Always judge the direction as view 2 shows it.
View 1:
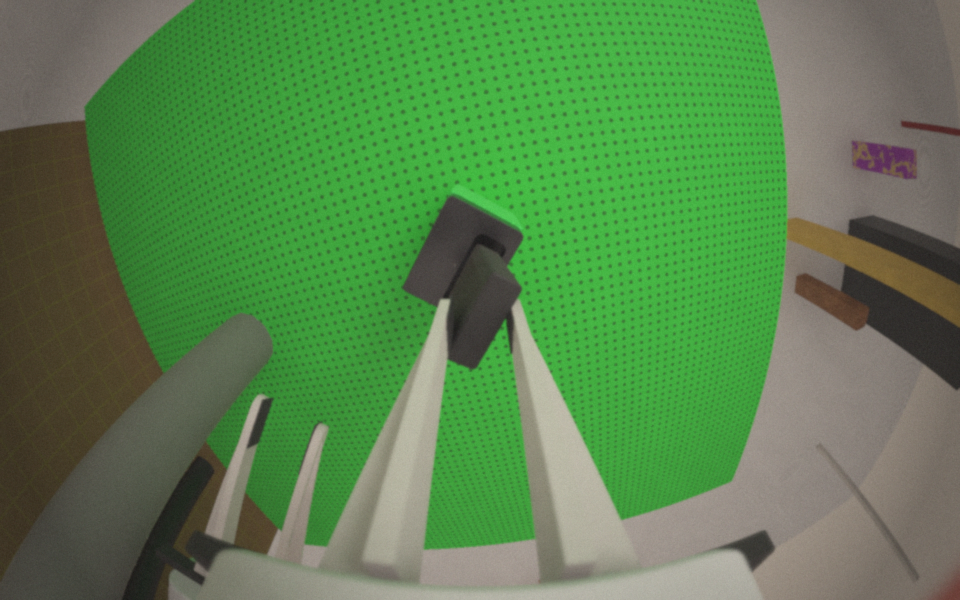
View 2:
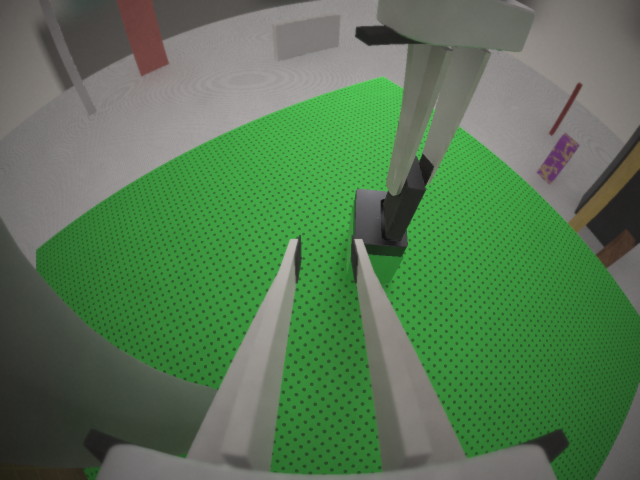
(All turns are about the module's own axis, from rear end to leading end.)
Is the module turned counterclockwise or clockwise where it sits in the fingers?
Clockwise
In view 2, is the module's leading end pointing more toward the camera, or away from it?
Away
